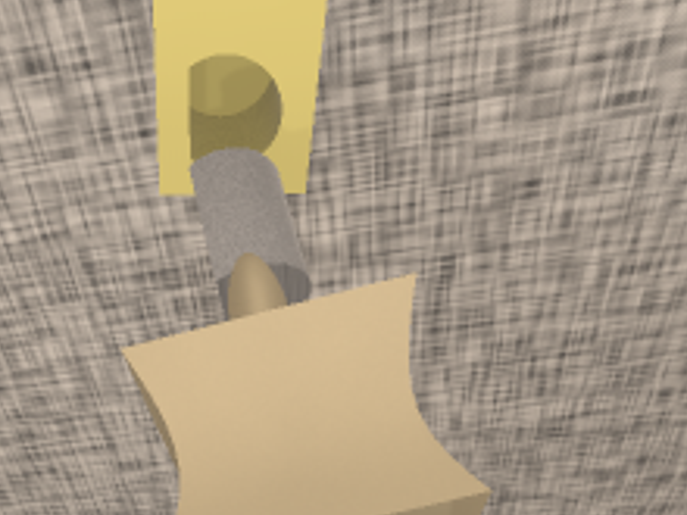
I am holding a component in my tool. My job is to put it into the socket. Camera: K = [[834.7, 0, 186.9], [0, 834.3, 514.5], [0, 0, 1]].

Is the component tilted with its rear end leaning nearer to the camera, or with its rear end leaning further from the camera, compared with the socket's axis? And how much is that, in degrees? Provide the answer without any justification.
18° further

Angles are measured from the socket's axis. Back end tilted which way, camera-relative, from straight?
Away from the camera.

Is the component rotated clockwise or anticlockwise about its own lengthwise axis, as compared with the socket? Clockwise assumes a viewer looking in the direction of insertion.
anticlockwise

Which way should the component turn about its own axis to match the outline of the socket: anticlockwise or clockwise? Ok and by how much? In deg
11° clockwise

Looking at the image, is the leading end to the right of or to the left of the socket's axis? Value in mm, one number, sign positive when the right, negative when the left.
-1

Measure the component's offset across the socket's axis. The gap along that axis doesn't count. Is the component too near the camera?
No

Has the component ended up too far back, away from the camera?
Yes
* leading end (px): x=225, y=187
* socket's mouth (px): x=224, y=114
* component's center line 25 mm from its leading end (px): x=255, y=303
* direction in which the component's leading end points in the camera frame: [-0.18, -0.92, 0.35]
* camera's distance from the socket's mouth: 17.1 cm
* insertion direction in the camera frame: [0.00, -0.78, 0.63]
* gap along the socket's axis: 15 mm
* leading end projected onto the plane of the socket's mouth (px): x=223, y=145
